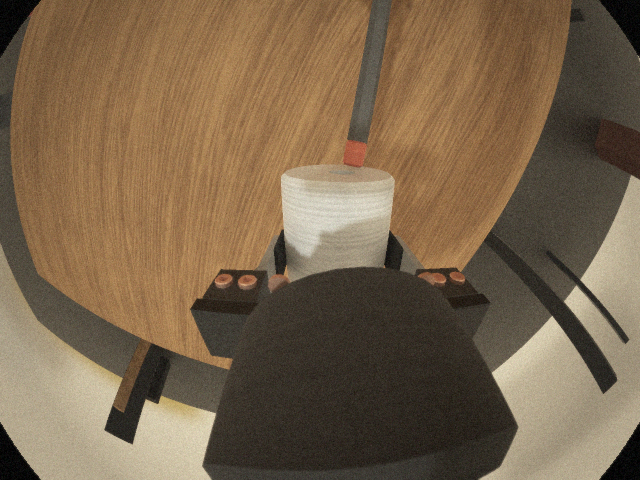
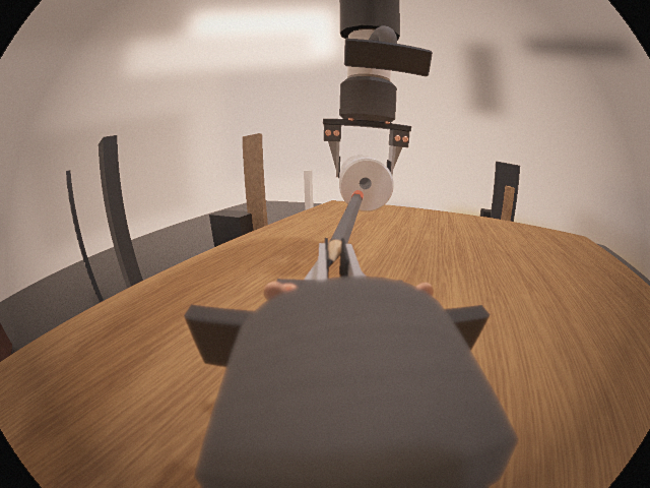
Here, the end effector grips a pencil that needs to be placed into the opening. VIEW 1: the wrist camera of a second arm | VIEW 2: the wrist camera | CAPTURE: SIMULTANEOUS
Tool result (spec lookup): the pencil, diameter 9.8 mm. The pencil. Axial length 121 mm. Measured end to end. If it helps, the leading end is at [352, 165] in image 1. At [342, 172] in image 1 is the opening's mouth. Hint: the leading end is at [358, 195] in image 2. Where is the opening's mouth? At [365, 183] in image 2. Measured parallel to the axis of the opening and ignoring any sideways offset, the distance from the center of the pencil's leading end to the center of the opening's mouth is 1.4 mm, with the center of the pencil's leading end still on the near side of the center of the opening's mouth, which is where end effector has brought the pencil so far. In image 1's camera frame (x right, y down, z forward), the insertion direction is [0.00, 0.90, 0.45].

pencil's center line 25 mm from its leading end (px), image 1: [362, 115]
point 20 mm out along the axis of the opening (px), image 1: [343, 126]
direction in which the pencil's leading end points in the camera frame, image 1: [-0.17, 0.90, 0.40]
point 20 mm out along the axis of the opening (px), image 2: [367, 187]
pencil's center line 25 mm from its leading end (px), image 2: [354, 203]
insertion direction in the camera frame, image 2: [0.07, -0.42, 0.91]
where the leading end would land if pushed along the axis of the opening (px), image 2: [358, 194]
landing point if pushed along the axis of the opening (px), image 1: [352, 168]

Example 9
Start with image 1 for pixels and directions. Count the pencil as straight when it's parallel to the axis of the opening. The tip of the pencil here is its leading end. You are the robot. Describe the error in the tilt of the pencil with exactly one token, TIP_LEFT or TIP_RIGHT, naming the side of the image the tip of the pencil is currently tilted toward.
TIP_LEFT

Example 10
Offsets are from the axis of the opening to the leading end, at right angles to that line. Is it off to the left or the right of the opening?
right

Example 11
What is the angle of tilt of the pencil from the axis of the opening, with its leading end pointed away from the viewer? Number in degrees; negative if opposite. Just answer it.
-4

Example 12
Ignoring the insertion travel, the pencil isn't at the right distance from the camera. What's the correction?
Bring it closer to the camera.

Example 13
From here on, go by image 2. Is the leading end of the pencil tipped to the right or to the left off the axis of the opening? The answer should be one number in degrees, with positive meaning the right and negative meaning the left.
10

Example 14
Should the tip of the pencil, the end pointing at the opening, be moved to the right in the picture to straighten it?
No
